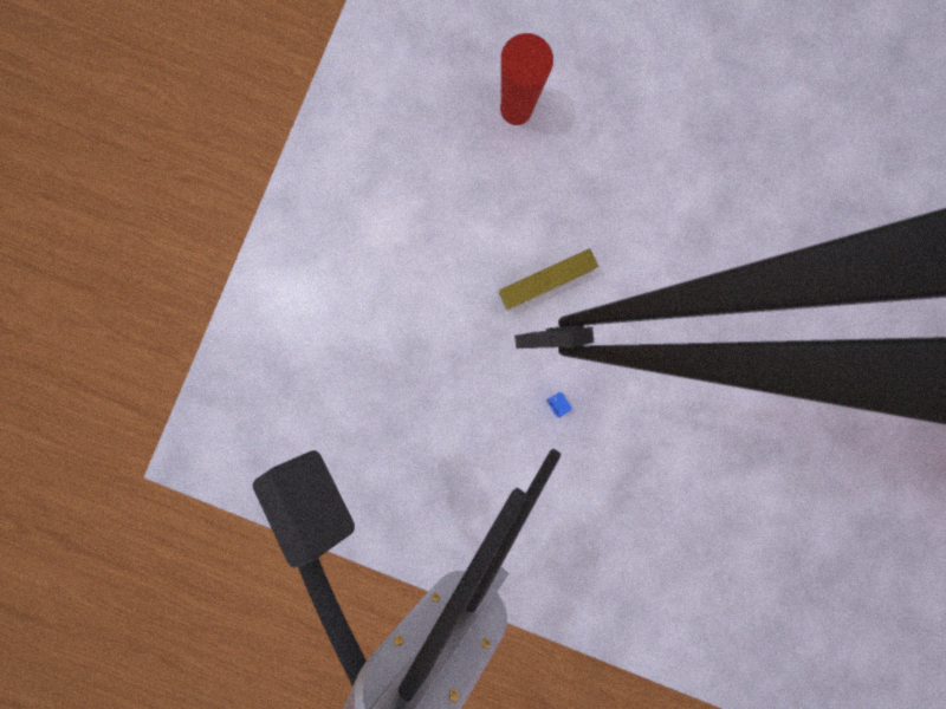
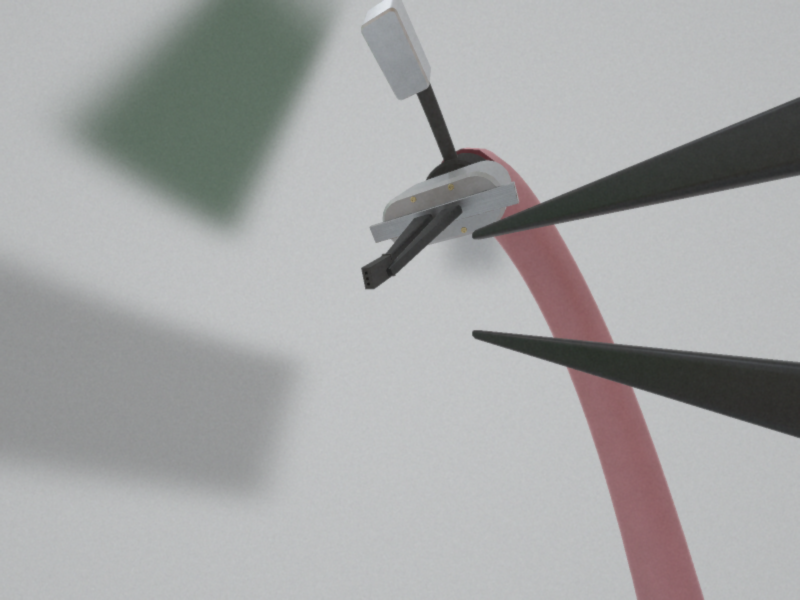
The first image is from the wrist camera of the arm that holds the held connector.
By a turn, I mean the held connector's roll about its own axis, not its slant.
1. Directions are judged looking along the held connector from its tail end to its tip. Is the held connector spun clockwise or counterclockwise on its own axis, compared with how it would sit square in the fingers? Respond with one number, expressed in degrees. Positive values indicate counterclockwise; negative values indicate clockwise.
+9

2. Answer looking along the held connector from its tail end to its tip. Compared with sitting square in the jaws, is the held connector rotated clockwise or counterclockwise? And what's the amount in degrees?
counterclockwise, 9°

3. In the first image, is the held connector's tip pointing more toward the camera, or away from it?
away
